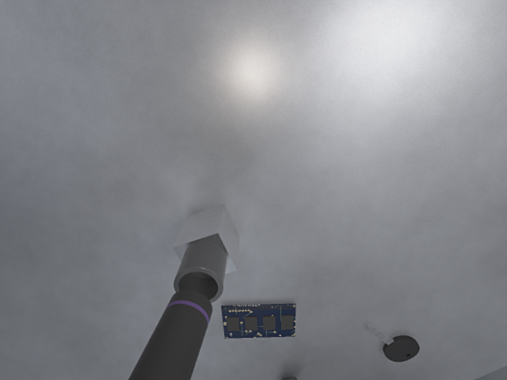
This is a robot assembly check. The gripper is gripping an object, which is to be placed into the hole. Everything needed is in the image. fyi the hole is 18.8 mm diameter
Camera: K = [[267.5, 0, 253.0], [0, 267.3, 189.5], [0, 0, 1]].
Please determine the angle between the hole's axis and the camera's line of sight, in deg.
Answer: 45°
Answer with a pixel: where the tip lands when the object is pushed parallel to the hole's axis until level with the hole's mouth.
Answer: [198, 281]
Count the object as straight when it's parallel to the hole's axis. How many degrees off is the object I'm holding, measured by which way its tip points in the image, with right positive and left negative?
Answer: 7°
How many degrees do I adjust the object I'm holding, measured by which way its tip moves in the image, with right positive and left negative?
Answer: -7°
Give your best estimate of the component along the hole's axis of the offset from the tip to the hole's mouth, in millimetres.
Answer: 14 mm
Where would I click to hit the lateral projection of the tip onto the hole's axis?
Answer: [192, 311]
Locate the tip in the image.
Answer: [191, 305]
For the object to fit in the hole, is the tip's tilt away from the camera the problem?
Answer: No
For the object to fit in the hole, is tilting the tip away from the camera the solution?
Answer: Yes
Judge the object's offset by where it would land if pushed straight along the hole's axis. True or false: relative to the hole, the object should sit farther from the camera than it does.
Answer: True
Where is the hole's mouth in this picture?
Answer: [198, 287]
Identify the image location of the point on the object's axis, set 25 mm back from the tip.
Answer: [166, 364]
